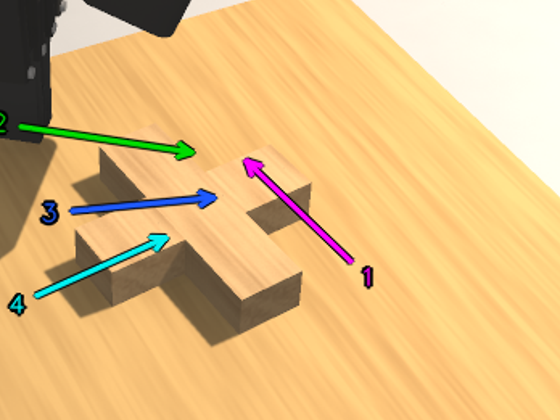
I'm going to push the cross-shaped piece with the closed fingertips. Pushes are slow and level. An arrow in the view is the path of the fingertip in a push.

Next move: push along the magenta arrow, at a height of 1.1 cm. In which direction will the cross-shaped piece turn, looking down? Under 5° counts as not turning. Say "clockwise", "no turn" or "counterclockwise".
counterclockwise
